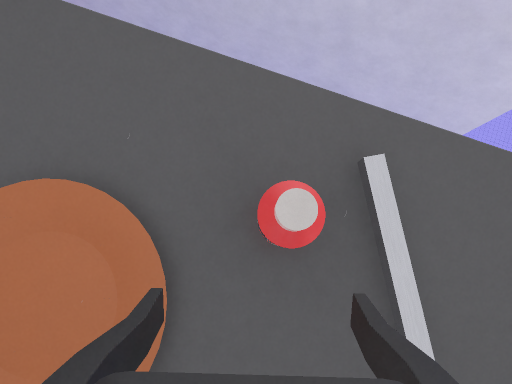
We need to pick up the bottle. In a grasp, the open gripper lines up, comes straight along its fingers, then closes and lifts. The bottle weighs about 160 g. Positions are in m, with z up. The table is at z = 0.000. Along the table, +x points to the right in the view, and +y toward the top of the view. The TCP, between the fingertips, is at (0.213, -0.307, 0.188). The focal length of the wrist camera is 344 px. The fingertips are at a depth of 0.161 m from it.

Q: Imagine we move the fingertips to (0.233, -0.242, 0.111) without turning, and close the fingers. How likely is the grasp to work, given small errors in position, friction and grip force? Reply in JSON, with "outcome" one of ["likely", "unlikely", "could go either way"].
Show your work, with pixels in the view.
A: Open fingertips: (224, 191) and (347, 194)
Their height above the table: 0.111 m
Way in: clear.
The fingers overlap it by 0.023 m from their tips.
Width at the pads: 0.028 m
Once gripped, the pads press on it about 20° from head-on.
Weight: about 160 g
Center of mass: (287, 217)
The pads can hold that.
Answer: {"outcome": "likely"}
